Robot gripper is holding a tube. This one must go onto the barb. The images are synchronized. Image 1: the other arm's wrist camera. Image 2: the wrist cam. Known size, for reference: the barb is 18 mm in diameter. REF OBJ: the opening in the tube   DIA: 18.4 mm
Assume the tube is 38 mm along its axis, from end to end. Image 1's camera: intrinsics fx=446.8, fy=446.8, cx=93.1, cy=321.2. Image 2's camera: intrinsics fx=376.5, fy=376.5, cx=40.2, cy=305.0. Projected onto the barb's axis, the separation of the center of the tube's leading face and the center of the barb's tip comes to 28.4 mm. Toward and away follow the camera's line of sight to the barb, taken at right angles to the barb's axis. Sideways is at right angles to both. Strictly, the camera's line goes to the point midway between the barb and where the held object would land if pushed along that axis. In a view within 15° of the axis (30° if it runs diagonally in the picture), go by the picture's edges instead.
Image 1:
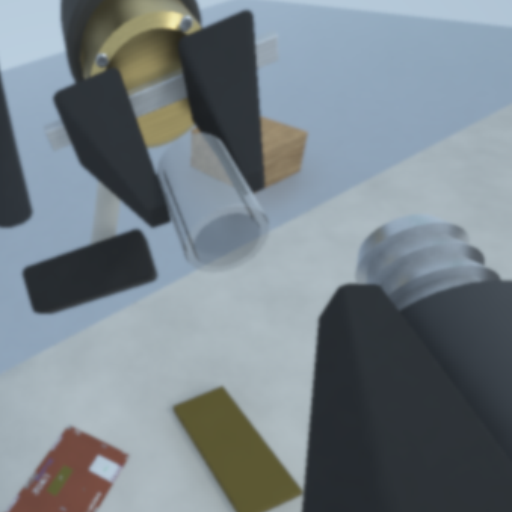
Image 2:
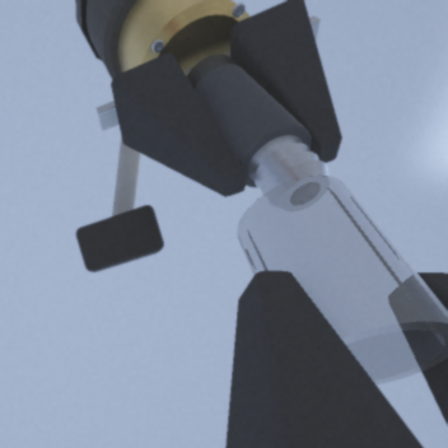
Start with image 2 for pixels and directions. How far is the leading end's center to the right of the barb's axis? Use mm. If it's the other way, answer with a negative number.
-5.9
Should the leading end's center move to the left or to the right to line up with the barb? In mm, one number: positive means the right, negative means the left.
5.9
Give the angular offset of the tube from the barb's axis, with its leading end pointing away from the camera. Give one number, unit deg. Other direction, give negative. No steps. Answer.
6
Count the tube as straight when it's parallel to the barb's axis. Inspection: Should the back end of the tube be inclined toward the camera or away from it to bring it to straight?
The back end should be inclined 6° away from the camera.
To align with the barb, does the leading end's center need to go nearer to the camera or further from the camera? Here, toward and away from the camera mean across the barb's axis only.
Further
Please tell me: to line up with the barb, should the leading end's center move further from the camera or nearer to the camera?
Further
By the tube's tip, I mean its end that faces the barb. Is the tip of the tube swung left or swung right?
It's swung right.
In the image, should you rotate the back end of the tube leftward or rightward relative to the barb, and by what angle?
Rightward, 5°
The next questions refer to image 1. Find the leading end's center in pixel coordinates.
x=226, y=241
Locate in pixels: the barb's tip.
x=399, y=244
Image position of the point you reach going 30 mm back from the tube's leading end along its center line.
x=197, y=180
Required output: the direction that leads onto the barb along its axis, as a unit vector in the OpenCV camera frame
[-0.02, 0.79, -0.62]
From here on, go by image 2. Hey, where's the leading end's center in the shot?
x=290, y=218
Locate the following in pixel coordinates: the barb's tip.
x=305, y=194
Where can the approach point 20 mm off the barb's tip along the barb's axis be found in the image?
x=342, y=236
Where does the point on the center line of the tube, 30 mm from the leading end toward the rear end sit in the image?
x=353, y=323
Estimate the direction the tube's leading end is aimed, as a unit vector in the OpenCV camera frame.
[0.02, -0.79, 0.61]
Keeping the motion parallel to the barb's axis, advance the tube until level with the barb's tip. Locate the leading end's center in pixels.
x=238, y=152
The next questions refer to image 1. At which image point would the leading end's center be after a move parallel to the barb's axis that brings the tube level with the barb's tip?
x=247, y=324
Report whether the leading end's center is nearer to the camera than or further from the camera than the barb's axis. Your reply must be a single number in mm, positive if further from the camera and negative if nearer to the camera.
9.1
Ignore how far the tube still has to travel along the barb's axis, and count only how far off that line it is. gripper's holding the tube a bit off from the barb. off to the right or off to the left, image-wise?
to the left
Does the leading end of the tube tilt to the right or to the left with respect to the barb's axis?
Right
